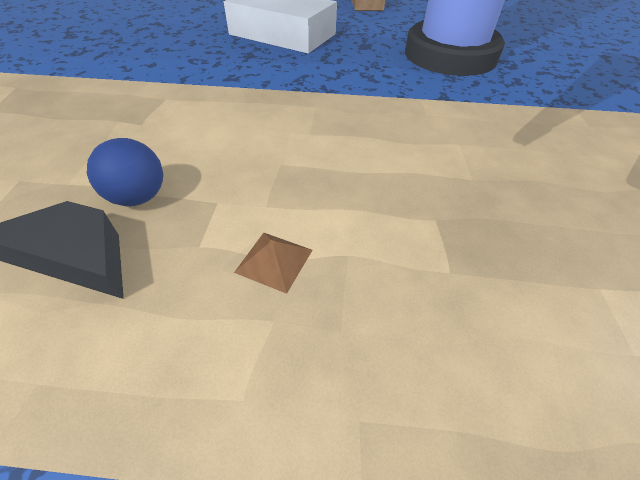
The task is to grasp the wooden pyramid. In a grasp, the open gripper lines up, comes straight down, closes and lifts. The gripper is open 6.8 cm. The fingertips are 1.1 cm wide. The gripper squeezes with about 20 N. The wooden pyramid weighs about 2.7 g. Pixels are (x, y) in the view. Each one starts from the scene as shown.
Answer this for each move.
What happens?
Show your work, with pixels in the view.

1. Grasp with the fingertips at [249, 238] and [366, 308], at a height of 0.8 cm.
Way in: clear.
The fingers overlap it by 0.6 cm from their tips.
They meet a corner or a slope.
That's too steep for friction to hold.
Answer: It slips out of the fingers as they lift.

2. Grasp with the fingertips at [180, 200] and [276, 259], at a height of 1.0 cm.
Way in: clear.
The fingers overlap it by 0.4 cm from their tips.
They meet a corner or a slope.
That's too steep for friction to hold.
Answer: It slips out of the fingers as they lift.
